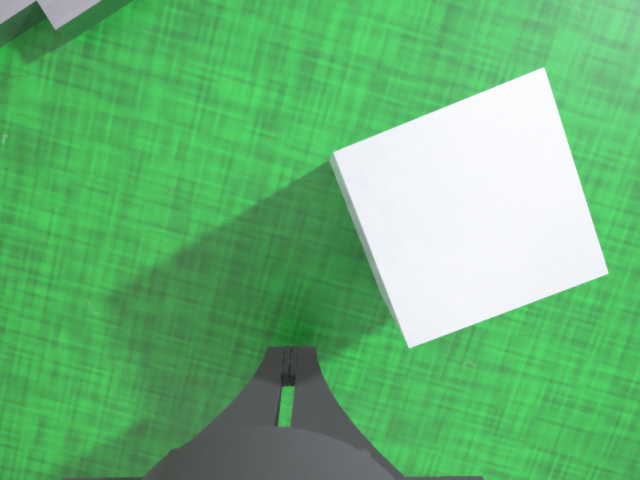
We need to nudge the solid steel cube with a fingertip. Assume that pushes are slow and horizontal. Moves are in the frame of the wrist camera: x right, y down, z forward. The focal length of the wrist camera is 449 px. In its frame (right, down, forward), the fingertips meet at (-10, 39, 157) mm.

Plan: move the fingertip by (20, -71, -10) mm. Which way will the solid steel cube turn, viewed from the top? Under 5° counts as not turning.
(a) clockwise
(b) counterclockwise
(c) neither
a
